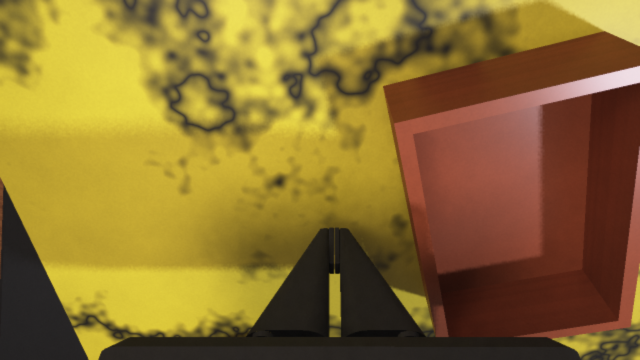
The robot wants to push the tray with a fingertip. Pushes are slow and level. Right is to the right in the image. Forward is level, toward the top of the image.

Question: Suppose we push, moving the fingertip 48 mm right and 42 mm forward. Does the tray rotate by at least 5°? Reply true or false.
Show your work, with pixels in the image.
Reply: The push goes from (334, 232) to (500, 121).
In the image, it goes mostly right.
The center of mass is at (508, 205). Projected to the push's height, it's at (504, 199).
The push's line passes above the center of mass.
Pushing right, above the center of mass, turns it clockwise.
Answer: true

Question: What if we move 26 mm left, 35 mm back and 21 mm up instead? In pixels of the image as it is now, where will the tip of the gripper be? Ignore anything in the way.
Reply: (258, 349)

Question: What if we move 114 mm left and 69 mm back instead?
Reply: (66, 355)
